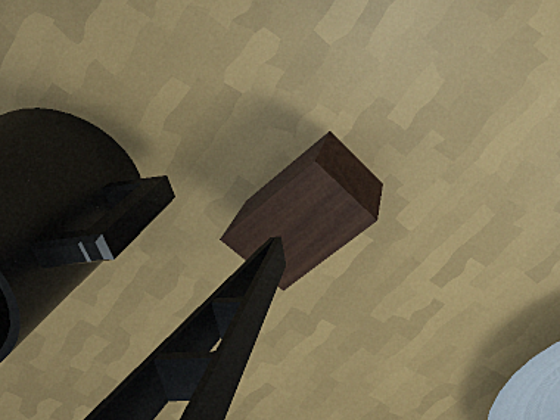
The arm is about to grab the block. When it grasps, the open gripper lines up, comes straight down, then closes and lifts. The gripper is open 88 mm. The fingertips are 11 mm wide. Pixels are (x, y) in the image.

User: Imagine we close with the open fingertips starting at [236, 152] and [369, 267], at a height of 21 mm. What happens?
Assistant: It's held firmly, and lifts cleanly.
